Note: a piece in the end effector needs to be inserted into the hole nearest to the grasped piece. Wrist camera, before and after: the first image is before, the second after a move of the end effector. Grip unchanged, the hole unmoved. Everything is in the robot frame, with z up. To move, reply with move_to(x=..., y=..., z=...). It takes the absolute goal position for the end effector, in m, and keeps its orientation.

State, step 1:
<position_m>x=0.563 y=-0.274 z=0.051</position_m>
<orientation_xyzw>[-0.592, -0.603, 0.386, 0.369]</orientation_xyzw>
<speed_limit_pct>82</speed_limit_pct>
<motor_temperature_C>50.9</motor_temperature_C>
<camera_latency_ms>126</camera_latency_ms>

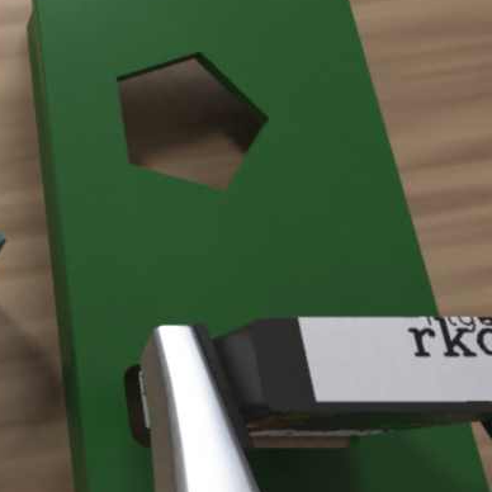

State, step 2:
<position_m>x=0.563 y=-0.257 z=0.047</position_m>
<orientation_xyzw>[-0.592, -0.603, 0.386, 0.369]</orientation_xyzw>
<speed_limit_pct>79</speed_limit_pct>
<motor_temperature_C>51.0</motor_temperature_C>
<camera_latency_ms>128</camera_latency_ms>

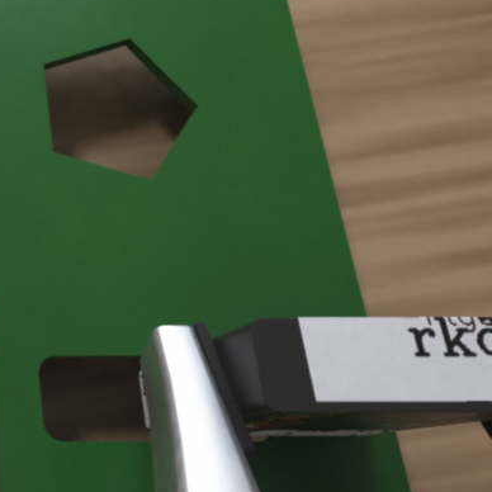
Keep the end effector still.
move_to(x=0.563, y=-0.257, z=0.047)
